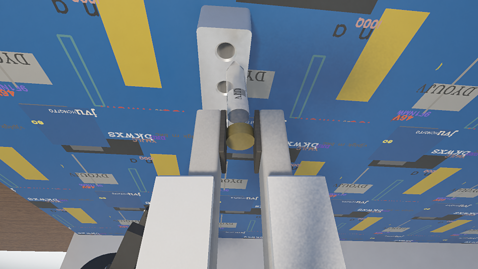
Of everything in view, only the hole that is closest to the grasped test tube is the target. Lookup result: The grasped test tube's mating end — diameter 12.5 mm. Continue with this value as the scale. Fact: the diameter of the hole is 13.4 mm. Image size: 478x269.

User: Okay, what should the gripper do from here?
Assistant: Tilt the grasped test tube's tail end 3 deg to the left, pivoting on its tip. Move the grasped test tube 6 mm to the left and 1 mm away from the viewer. Then slide it straight in.
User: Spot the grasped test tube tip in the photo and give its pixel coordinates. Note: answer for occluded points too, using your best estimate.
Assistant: (234, 62)
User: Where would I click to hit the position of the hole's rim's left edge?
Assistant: (216, 51)
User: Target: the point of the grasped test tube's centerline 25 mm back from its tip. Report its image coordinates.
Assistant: (236, 86)
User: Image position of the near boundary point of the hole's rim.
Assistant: (226, 43)
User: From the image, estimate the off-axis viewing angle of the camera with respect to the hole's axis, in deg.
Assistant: 33
